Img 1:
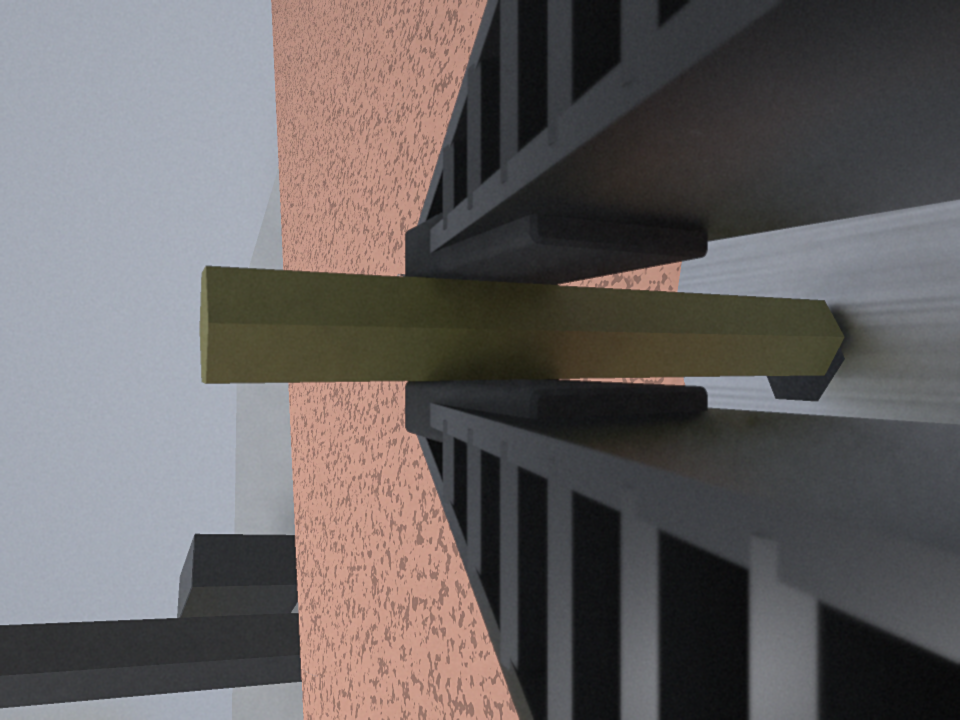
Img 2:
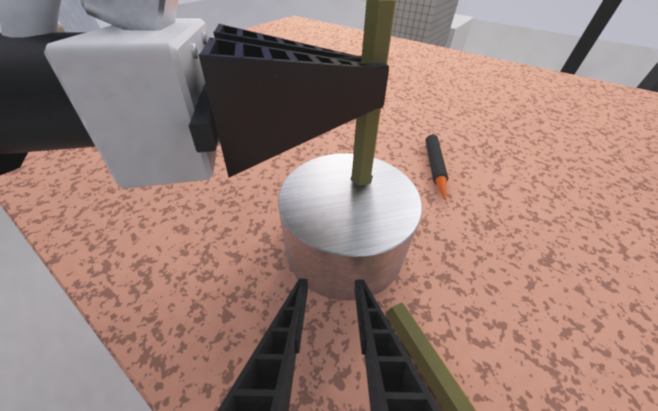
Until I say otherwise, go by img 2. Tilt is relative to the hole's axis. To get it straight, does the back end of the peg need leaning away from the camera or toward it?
Toward the camera
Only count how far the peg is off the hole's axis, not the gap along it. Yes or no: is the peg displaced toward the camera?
Yes
